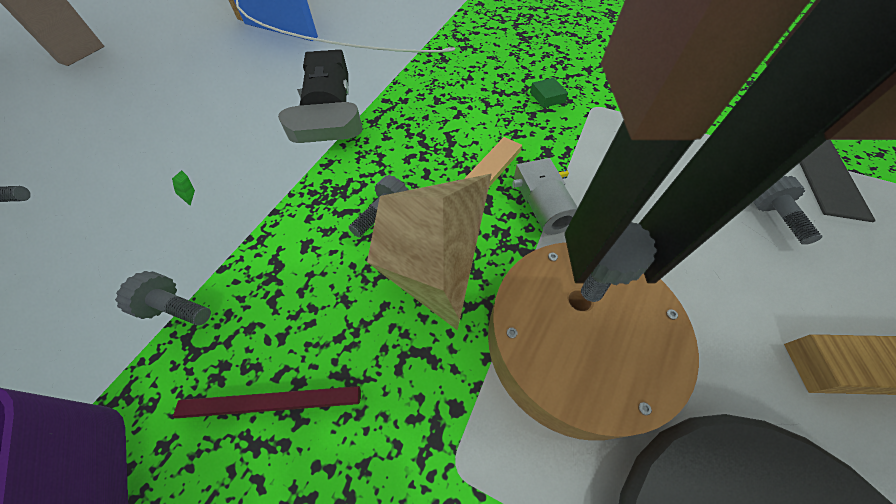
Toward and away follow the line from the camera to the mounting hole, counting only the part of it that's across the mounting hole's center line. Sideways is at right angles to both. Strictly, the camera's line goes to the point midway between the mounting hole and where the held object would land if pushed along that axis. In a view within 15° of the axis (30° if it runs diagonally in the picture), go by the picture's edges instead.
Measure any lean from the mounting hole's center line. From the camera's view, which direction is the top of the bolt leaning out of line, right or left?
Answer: Left

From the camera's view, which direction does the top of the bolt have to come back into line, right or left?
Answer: Right

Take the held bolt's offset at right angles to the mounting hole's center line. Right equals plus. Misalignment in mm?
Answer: 1.9 mm

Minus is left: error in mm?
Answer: 1.9 mm

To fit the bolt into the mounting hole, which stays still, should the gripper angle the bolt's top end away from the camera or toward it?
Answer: Angle the top end 5 degrees away from the camera.

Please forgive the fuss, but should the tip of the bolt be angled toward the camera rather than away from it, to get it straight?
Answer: Yes
